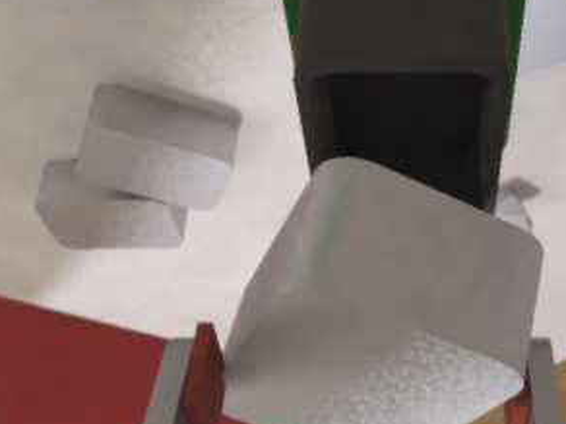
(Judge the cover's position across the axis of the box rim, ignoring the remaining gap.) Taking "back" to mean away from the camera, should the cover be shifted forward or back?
forward

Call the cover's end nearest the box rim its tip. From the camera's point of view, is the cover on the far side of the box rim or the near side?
The far side

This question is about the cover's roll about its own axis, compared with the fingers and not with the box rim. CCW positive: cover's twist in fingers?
-24°

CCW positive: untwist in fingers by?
+24°

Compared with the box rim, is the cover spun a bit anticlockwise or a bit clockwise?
clockwise

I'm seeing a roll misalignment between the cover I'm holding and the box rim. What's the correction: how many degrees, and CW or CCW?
24° CCW

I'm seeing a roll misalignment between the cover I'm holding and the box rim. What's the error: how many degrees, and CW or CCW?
24° CW

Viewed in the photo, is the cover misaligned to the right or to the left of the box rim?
Left

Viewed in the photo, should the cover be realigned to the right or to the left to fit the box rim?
Right

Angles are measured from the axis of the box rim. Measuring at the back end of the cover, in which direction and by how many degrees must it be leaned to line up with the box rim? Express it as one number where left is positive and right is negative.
-11°
